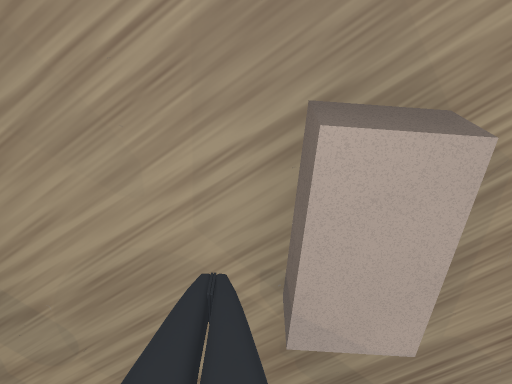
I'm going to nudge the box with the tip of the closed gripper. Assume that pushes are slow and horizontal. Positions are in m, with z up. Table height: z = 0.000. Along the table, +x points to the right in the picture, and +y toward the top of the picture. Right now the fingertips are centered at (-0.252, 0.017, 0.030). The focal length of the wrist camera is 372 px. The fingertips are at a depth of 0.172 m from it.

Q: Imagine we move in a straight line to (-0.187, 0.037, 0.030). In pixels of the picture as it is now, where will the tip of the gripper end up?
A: (362, 252)

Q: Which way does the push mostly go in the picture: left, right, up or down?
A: right

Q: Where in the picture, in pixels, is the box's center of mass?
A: (364, 235)

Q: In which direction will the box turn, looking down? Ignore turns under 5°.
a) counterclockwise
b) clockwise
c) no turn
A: c
